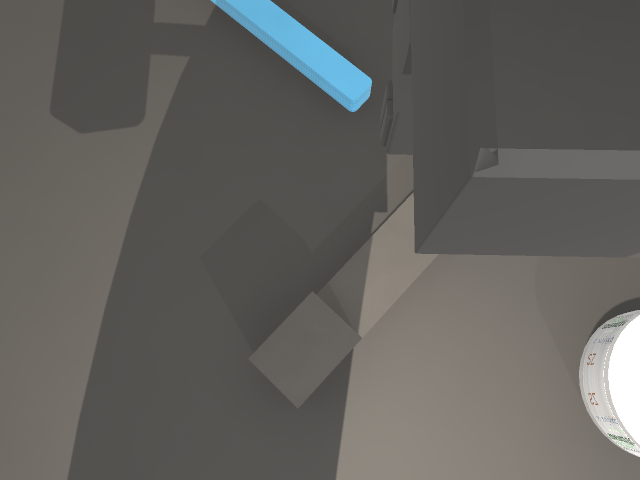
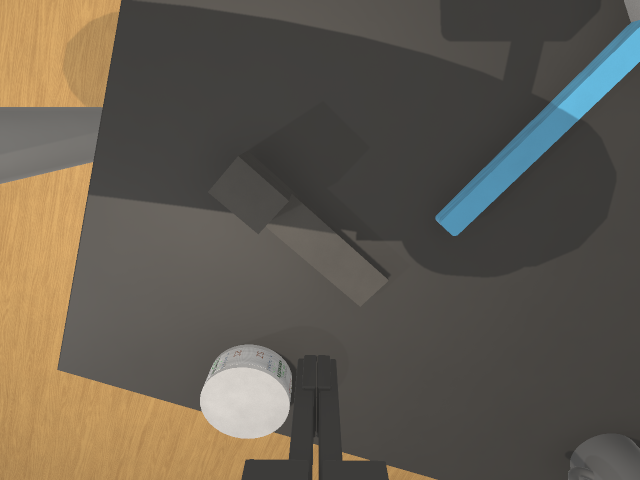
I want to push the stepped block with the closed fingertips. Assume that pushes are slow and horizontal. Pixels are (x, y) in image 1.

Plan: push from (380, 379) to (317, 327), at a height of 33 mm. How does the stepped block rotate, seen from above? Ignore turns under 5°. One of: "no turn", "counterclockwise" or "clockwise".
clockwise
